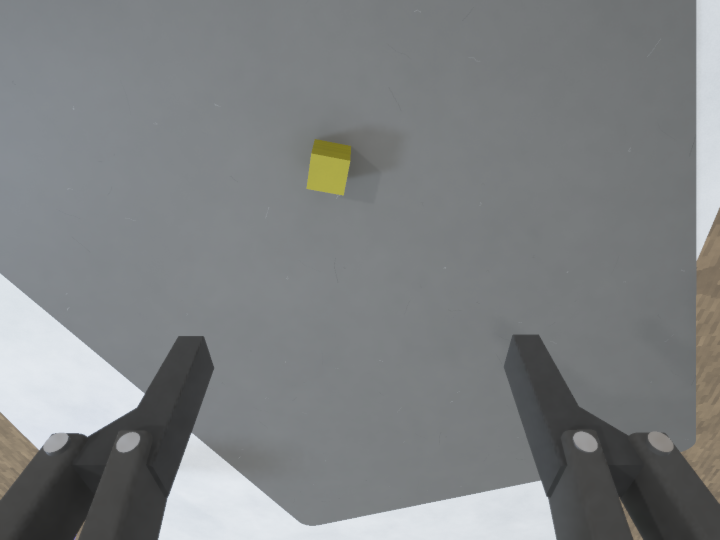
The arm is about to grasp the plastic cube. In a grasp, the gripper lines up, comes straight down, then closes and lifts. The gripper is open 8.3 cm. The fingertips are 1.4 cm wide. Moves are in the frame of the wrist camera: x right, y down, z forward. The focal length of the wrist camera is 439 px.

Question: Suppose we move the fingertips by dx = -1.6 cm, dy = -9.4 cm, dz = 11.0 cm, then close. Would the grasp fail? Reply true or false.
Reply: true

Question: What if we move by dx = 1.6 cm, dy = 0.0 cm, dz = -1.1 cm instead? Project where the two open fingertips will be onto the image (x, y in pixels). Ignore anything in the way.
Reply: [256, 361] and [585, 359]

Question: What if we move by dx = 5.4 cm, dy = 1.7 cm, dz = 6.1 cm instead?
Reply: [388, 365] and [588, 364]
